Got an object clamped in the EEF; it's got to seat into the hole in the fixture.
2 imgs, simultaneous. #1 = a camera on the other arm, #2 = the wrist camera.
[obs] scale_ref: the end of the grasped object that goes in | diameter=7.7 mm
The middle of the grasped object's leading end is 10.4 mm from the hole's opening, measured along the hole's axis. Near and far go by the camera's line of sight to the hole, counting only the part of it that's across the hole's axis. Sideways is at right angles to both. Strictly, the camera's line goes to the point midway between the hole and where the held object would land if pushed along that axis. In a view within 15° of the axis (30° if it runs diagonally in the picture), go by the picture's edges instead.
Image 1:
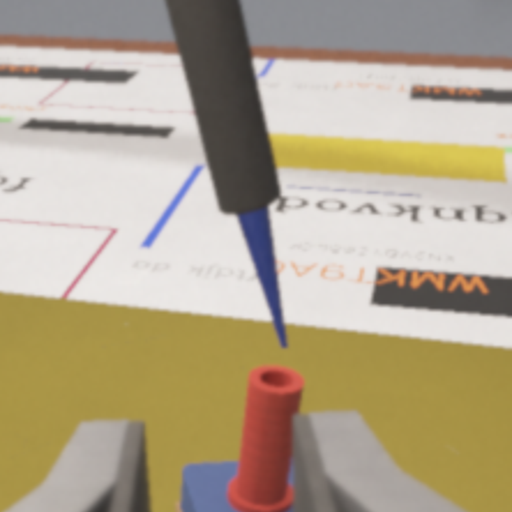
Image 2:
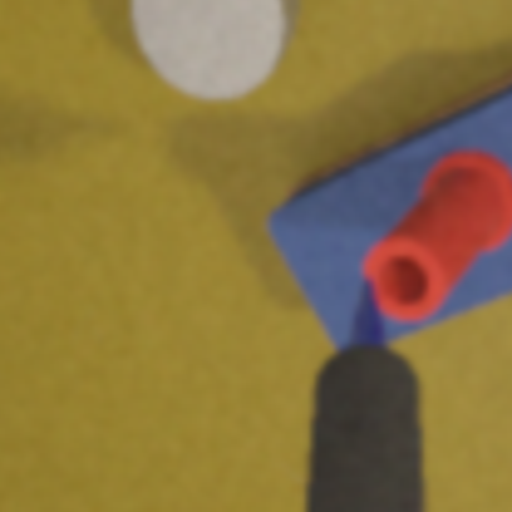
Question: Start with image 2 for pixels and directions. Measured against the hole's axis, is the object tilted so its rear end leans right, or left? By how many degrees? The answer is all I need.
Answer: Right, 16.7°
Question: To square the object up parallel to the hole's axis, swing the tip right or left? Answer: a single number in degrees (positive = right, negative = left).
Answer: 16.7
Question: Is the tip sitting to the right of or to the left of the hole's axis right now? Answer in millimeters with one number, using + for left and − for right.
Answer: 3.8
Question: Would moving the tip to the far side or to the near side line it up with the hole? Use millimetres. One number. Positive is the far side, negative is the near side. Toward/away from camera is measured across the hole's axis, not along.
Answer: 2.1
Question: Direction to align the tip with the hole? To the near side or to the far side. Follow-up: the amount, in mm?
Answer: Far side, 2.1 mm
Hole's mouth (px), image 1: x=276, y=378
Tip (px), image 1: x=284, y=347
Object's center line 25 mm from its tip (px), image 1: x=258, y=237
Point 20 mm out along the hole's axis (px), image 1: x=287, y=298
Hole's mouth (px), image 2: x=403, y=280
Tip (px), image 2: x=368, y=281
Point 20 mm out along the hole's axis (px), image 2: x=355, y=336
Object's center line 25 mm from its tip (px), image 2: x=367, y=363
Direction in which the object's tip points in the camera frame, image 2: [0.01, -0.61, 0.79]
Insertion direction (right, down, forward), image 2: [0.36, -0.57, 0.74]
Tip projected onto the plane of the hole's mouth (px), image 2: x=393, y=254
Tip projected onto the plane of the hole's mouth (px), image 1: x=279, y=387
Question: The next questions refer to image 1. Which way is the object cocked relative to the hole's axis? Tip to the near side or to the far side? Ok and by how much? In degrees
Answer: Near side, 4.8°
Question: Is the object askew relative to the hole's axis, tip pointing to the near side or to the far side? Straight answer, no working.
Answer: Near side
